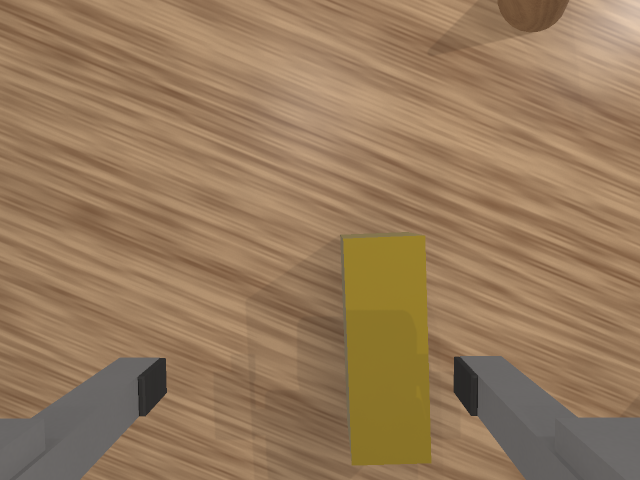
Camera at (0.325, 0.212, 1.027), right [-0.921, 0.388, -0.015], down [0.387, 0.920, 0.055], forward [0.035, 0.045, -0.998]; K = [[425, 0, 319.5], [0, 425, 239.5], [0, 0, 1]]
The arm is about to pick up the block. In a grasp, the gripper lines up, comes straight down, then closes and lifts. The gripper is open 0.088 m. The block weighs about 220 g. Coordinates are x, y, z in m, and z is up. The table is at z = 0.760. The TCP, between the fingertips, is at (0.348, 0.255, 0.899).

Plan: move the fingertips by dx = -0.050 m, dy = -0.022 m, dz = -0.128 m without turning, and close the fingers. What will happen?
It's held firmly, and lifts cleanly.

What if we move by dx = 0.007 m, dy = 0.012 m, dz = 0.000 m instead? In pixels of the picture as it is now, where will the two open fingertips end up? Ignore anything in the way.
(161, 418) and (445, 417)

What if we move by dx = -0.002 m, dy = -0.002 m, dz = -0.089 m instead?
(233, 305) and (404, 305)

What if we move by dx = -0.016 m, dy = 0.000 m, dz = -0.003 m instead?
(217, 351) and (498, 350)
